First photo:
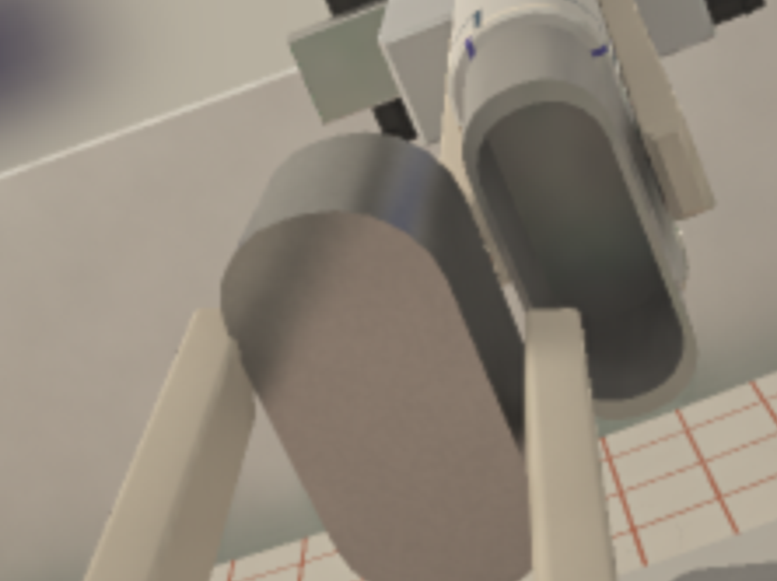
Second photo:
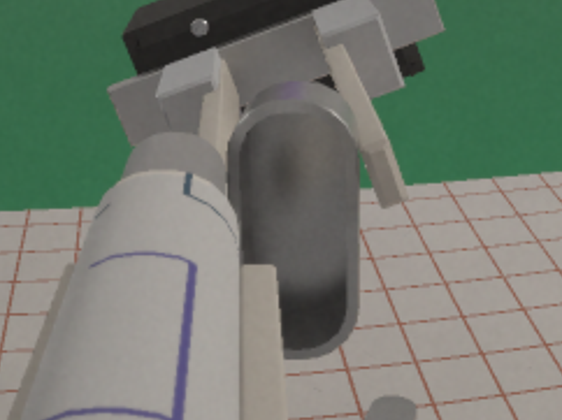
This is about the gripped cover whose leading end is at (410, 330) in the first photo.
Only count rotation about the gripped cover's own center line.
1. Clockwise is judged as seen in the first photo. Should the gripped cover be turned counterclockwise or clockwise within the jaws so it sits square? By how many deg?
19° clockwise
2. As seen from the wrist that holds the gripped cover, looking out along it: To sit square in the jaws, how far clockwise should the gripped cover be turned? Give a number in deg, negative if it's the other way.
19
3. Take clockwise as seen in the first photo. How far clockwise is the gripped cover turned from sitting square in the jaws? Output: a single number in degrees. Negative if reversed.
-19
